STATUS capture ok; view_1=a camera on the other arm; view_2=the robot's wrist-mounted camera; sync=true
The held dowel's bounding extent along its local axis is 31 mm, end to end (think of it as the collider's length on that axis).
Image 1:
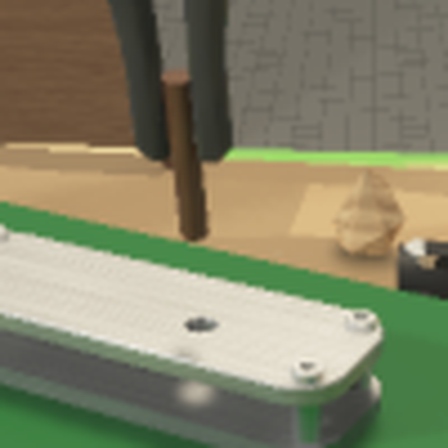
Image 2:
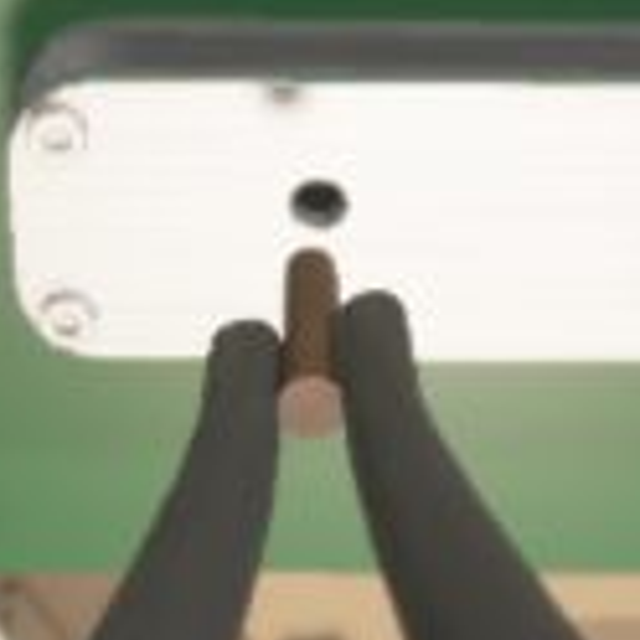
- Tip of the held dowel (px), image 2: [311, 272]
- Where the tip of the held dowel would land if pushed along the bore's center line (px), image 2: [306, 171]

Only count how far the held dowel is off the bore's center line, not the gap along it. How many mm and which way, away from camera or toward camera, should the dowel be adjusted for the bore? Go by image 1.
4 mm away from the camera.

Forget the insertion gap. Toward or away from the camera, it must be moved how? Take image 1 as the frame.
Away from the camera
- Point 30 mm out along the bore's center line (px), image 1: [198, 172]
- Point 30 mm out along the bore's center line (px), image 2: [327, 367]
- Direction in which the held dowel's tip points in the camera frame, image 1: [0.09, 0.82, 0.56]
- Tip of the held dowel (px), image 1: [195, 233]

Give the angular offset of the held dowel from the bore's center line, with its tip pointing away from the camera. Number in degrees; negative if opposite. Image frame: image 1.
10
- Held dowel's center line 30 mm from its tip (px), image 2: [311, 401]
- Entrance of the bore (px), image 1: [201, 324]
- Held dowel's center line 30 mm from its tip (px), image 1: [177, 82]
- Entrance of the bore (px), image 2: [318, 205]
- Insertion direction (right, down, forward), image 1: [0.01, 0.91, 0.40]
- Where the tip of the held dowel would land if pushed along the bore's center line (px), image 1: [196, 334]
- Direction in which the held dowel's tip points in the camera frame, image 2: [0.00, -0.36, 0.93]

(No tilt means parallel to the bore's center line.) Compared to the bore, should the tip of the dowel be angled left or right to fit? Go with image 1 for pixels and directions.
Left.

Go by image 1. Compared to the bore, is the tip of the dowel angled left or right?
Right.

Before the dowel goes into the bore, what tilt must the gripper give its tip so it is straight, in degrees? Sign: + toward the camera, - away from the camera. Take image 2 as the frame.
+11°

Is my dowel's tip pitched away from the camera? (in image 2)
Yes.
